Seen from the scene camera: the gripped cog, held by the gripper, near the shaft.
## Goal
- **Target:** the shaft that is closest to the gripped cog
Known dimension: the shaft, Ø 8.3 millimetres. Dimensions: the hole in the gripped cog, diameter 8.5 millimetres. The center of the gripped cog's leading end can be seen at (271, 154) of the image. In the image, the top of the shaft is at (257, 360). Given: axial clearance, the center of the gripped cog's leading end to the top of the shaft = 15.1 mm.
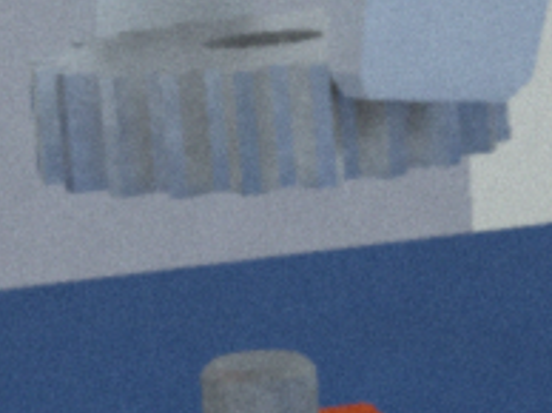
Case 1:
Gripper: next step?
Move the gripped cog 2 mm left and 2 mm away from the camera. Then slide it straight on.
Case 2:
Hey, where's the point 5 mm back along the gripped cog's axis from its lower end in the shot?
(266, 83)
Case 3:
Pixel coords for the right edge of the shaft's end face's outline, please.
(304, 357)
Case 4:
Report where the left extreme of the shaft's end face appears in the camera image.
(210, 362)
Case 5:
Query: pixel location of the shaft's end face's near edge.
(257, 369)
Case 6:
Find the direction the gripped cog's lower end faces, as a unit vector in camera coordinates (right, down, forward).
[0.11, 0.97, 0.21]
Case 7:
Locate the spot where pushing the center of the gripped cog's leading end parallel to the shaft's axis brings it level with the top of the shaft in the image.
(284, 363)
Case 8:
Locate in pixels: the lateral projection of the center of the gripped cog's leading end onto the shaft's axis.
(244, 152)
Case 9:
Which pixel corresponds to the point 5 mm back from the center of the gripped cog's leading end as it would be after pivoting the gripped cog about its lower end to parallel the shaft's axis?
(267, 83)
